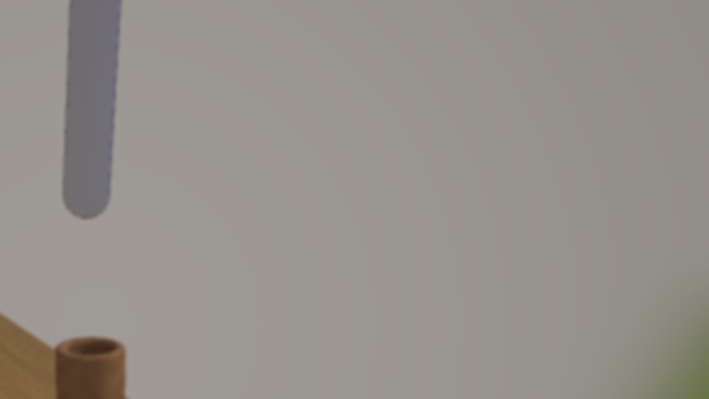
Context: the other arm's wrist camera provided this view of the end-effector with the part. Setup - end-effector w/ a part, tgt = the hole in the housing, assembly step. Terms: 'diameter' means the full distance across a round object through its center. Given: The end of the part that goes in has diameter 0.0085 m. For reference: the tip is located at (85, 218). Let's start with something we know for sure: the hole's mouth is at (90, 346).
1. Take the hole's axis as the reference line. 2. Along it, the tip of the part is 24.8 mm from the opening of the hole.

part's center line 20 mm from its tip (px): (90, 102)
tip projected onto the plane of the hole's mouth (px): (86, 348)
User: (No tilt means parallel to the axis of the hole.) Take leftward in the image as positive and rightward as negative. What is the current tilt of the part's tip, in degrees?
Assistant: 3°
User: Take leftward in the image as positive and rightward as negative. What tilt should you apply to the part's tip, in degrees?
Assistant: -3°
